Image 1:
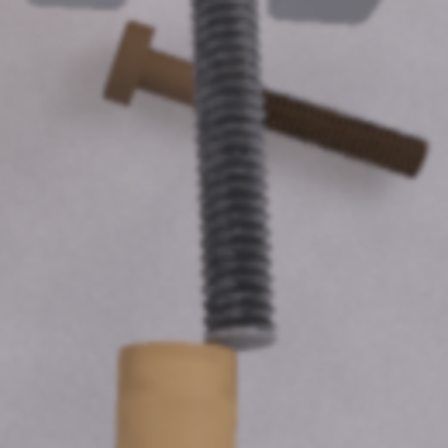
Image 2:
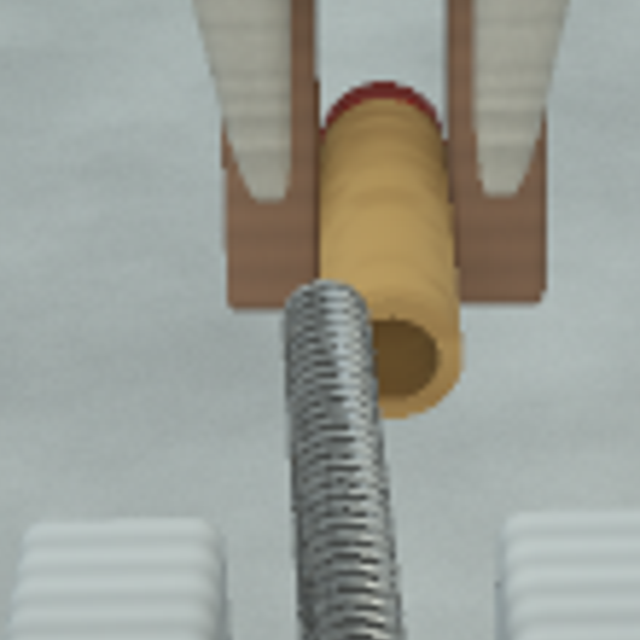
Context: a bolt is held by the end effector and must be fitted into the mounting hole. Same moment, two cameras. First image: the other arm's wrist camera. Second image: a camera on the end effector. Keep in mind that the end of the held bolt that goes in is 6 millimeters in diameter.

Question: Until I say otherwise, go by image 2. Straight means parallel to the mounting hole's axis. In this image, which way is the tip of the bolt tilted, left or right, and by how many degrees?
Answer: Left, 3 degrees
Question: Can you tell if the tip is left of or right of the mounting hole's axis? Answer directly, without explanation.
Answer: Left
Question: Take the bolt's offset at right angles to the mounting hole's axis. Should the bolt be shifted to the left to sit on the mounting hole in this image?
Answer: No
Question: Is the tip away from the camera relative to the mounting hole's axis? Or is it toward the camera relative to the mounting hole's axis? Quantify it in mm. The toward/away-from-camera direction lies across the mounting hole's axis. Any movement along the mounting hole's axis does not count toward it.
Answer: Toward, 4.0 mm
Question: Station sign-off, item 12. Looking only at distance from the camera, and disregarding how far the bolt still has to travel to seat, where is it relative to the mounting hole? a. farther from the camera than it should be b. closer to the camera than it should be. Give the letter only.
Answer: b
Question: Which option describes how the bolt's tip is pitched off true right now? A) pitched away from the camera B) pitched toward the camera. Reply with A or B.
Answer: B
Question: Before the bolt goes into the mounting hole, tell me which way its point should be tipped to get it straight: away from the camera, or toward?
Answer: Away
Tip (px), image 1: [240, 343]
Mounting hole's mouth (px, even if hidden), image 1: [177, 353]
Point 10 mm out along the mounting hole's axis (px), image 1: [180, 238]
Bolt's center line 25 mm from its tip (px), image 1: [226, 62]
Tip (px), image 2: [325, 314]
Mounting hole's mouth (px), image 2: [391, 359]
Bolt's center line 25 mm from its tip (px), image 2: [346, 564]
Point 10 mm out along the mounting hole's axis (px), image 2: [394, 445]
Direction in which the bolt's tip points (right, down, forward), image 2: [-0.06, -0.70, 0.71]
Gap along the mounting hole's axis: 0.3 mm
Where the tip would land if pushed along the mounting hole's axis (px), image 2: [325, 311]
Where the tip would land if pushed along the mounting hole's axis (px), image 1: [240, 347]
